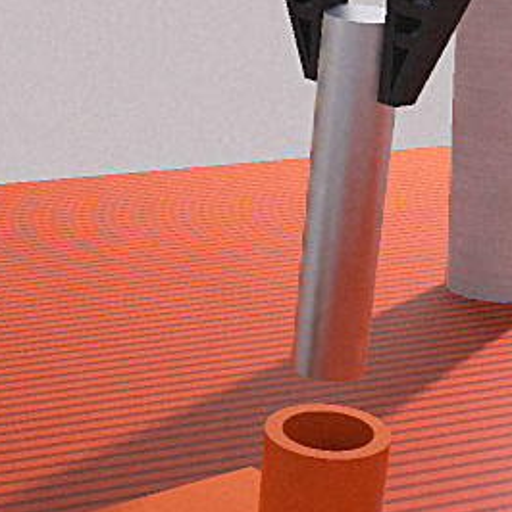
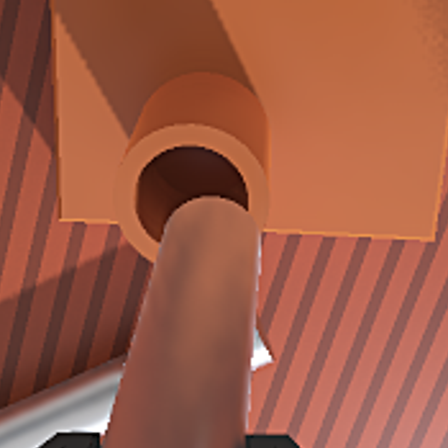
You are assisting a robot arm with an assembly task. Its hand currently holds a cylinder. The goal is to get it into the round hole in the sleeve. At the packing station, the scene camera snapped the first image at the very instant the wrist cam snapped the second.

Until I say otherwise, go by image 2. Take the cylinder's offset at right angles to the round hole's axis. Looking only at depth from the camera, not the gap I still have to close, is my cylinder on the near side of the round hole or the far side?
It's on the far side.
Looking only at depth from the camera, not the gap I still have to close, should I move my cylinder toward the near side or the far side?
Toward the near side.
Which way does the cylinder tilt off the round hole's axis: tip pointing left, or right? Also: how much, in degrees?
right, 0.8°
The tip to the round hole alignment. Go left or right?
left
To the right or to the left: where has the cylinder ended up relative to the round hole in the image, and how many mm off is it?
To the right, 5 mm
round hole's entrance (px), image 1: [328, 430]
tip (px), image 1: [327, 366]
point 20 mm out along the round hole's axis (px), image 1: [336, 342]
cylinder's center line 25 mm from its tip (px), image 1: [339, 252]
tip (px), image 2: [211, 243]
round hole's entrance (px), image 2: [191, 201]
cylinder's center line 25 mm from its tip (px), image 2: [198, 314]
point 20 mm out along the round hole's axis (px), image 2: [181, 248]
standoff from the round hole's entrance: 13 mm
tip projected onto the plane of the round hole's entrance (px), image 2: [216, 213]
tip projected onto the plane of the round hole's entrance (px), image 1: [322, 420]
